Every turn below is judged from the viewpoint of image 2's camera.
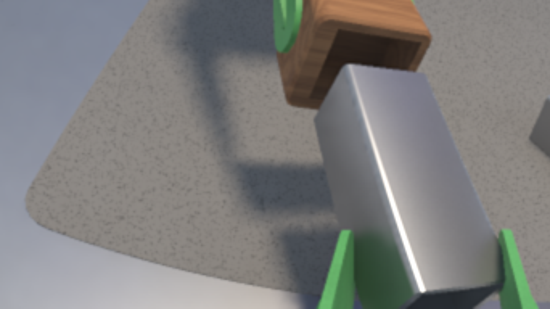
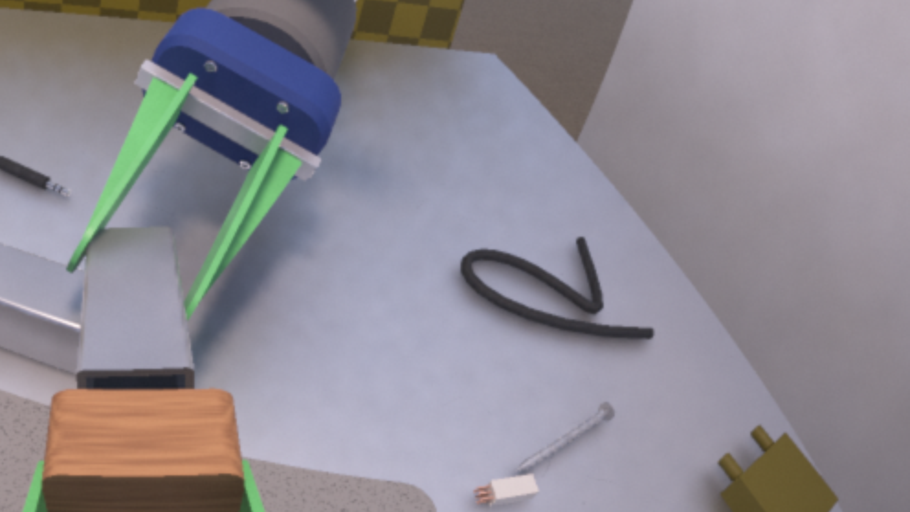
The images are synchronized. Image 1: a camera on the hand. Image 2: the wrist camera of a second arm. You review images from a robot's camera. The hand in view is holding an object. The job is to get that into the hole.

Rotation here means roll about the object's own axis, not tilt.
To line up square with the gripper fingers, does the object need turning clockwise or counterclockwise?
clockwise

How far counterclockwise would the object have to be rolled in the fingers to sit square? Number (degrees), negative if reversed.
-28
